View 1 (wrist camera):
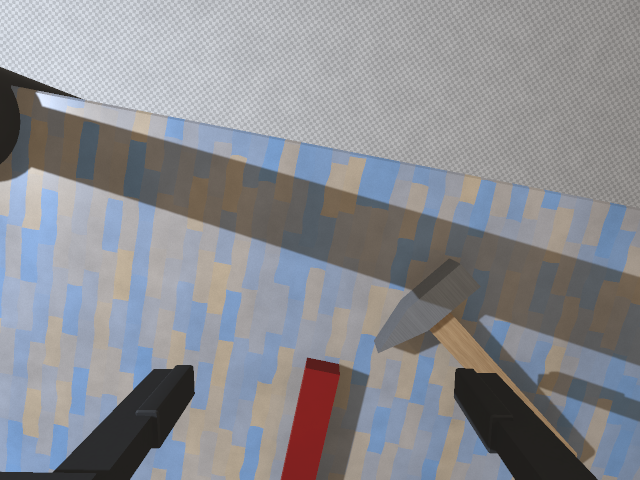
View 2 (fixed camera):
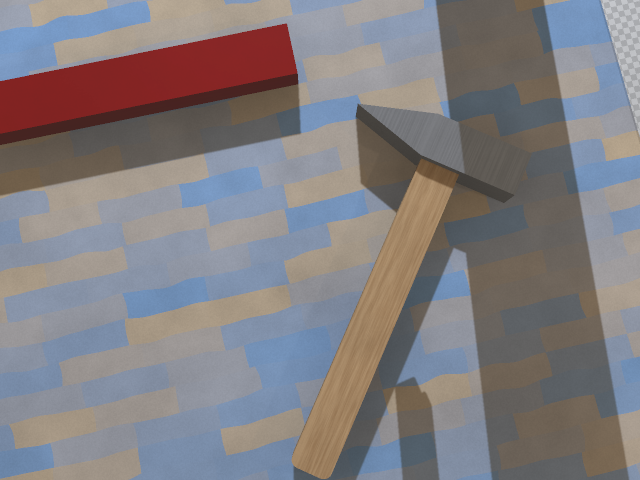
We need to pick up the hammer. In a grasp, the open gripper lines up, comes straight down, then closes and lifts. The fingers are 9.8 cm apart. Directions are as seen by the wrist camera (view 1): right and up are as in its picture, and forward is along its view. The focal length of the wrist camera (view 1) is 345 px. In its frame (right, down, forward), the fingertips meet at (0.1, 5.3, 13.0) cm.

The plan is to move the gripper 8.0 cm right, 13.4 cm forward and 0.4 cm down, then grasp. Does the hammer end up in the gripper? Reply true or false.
true

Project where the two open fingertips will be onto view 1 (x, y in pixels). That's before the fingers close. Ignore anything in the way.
(362, 314) and (491, 316)
